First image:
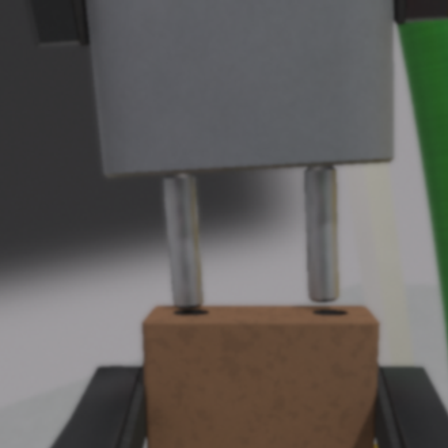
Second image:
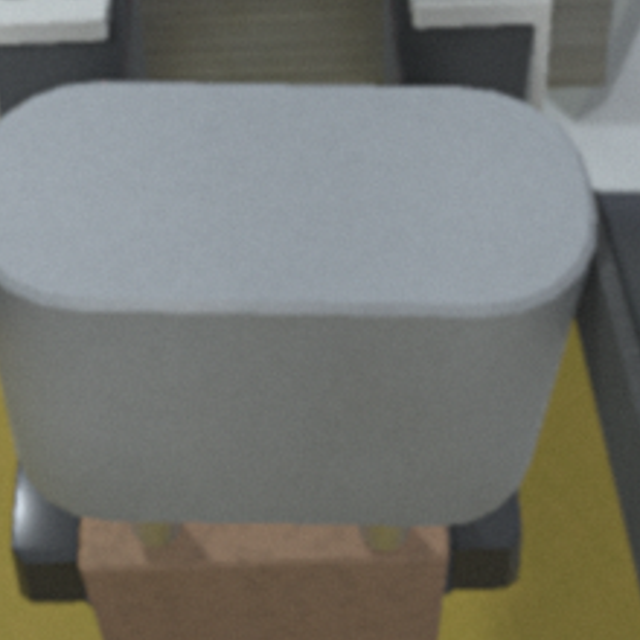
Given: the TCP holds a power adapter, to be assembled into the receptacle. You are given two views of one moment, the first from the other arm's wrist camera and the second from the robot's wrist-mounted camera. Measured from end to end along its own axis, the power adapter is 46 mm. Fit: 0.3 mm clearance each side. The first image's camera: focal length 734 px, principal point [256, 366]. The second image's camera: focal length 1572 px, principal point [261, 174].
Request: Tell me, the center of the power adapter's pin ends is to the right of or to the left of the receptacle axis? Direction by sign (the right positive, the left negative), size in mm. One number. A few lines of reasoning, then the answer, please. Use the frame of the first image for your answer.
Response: Tip at [256, 303], receptacle at [260, 312]
Gap along the axis ≈ 0.7 mm
Pushed straight in, it lands at [256, 308]
Its miss has a component of 4.6 px to the left
Scale that way ≈ 7.21 px/mm
Offset = 4.6 / 7.21 = 0.6 mm
Answer: -0.6
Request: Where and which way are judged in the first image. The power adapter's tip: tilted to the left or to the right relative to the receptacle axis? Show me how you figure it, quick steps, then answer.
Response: Tip at [256, 303]
30 mm back along its center line: [244, 75]
If it were straight, that would be at [256, 75]
The difference has a component of 12.1 px to the left
At about 7.69 px/mm, that's 12.1 / 7.69 = 1.6 mm
Its back end leans asin(1.6 / 30) = 3° that way, so its tip points to the right
Answer: right
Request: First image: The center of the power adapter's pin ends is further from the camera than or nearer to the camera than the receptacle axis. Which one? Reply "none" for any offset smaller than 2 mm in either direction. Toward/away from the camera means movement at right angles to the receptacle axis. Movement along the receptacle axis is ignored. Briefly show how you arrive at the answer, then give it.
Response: The first image: tip at [256, 303], receptacle at [260, 312]
The second image: tip at [270, 527], receptacle at [262, 498]
Let g be the gap along the axis, d the offset away from the first image's camera, and s the offset to the right in the first image
s ≈ -0.6 mm
In the first image it looks 1.3 mm out along the axis: 0.98 g + 0.18 d = 1.3
In the second image it looks -2.4 mm out along the axis: 0.45 g - 0.89 d + 0.06 s = -2.4
Solving: g = 0.8 mm, d = 3.0 mm
Answer: further
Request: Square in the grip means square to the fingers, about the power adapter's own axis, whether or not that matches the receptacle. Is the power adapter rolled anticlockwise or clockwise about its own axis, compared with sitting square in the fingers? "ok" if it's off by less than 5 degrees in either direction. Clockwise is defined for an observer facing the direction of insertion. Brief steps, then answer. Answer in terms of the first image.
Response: Across its tip, its midline runs from [174, 307] to [338, 299]
Square in the fingers, that would run from [174, 306] to [339, 300]
So it's rolled about 1° anticlockwise
Answer: ok
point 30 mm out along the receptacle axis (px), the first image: [261, 78]
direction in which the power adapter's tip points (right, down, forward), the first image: [0.05, 0.96, 0.26]
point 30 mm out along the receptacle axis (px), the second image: [244, 304]
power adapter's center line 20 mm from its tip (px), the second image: [274, 405]
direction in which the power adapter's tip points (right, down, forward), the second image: [-0.01, 0.63, 0.78]
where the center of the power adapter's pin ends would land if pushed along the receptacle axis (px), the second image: [270, 531]
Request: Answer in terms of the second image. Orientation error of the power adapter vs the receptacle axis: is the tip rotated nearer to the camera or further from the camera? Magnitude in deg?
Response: 0 degrees
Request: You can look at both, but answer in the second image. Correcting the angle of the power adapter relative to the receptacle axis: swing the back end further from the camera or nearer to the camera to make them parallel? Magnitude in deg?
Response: 0 degrees
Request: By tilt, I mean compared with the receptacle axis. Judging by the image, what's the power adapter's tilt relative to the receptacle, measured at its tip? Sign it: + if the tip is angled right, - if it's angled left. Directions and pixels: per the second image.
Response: -3°
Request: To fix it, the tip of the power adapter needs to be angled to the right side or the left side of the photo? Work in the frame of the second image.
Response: It needs to be angled to the right side.
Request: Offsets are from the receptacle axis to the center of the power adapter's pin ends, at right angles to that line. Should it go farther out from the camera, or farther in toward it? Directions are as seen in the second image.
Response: Farther out from the camera, 3.1 mm.
